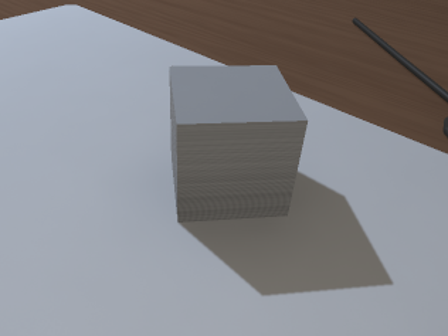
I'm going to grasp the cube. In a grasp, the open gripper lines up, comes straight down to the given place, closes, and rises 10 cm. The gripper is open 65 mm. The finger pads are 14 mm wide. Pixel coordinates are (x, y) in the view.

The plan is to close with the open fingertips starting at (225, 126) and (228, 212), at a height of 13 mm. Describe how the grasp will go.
It's held firmly, and lifts cleanly.
